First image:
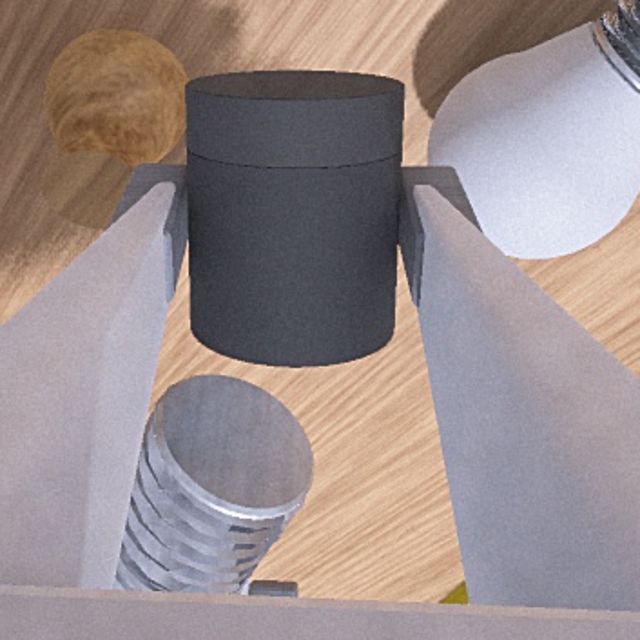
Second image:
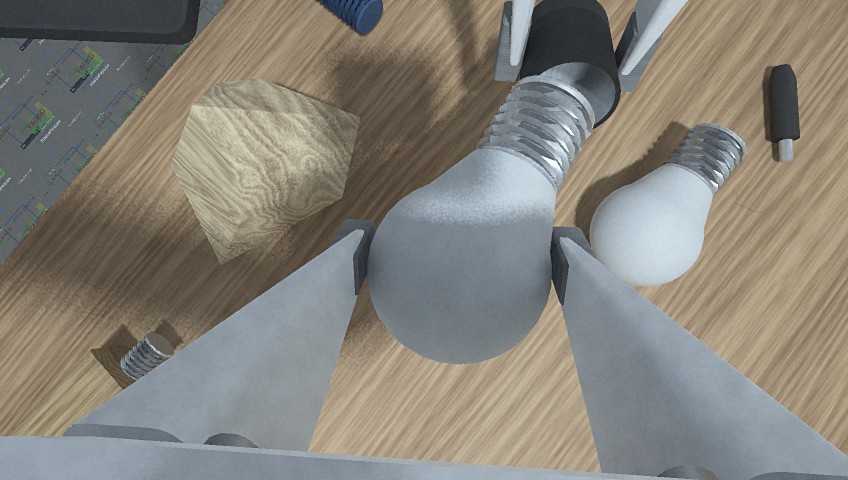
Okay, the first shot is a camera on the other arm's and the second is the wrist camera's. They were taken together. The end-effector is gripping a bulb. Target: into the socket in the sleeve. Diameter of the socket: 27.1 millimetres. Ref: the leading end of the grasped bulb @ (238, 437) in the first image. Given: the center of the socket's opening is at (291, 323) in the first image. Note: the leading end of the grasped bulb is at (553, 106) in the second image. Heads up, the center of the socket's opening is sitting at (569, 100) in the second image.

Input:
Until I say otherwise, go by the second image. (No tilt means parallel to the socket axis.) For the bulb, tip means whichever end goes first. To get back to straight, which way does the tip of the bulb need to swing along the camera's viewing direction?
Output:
Away from the camera

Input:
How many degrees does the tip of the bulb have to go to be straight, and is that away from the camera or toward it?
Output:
10°, away from the camera

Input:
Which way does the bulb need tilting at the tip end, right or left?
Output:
Left

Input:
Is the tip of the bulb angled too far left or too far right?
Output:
Too far right

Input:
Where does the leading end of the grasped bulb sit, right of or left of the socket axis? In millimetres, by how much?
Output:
Left, 4.7 mm

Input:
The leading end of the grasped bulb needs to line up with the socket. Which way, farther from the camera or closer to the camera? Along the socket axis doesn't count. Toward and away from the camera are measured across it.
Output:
Farther

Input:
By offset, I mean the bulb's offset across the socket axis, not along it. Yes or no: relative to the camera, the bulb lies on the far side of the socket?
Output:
No
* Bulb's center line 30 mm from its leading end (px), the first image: (167, 553)
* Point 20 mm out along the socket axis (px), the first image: (290, 443)
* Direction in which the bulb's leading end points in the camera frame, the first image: [0.38, -0.76, -0.52]
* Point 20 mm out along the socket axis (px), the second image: (572, 145)
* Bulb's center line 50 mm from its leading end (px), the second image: (467, 254)
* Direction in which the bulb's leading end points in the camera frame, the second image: [0.50, -0.83, 0.25]
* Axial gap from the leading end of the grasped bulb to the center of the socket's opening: 14.3 mm
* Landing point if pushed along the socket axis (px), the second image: (551, 75)
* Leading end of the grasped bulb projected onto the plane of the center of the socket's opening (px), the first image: (238, 345)

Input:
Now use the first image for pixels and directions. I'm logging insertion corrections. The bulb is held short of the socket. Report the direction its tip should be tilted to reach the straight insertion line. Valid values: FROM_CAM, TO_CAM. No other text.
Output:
FROM_CAM

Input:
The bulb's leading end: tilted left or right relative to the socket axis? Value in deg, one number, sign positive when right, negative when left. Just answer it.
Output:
+23

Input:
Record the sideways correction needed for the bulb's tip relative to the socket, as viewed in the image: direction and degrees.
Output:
Left, 23°
